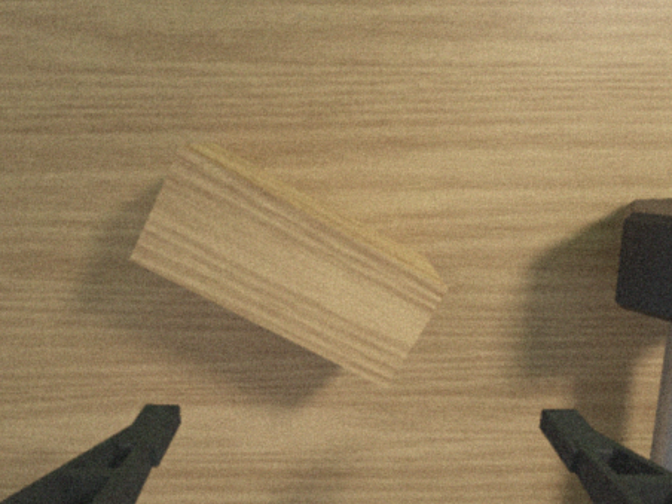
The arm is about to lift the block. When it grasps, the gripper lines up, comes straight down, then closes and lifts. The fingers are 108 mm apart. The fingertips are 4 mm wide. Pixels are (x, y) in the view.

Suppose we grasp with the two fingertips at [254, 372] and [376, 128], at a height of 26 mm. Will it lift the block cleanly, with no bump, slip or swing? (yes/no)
yes
